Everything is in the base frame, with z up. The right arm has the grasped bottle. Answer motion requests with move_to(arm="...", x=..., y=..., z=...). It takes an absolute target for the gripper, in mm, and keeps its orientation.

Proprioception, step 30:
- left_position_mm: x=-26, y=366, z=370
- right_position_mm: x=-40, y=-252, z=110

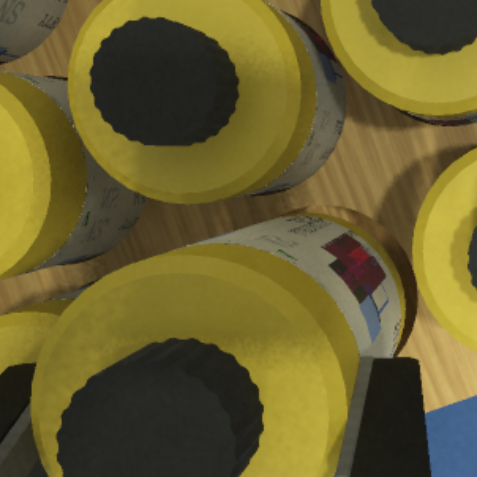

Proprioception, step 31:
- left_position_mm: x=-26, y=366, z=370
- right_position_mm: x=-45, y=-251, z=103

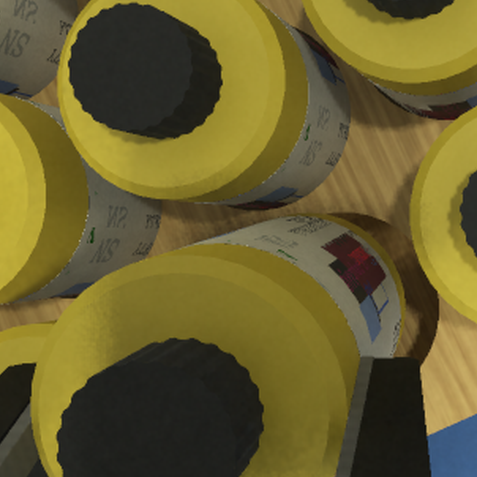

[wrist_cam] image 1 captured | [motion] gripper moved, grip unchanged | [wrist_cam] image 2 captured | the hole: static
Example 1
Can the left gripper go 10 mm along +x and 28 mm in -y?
move_to(arm="left", x=-16, y=338, z=370)

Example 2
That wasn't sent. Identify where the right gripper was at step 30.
x=-40, y=-252, z=110
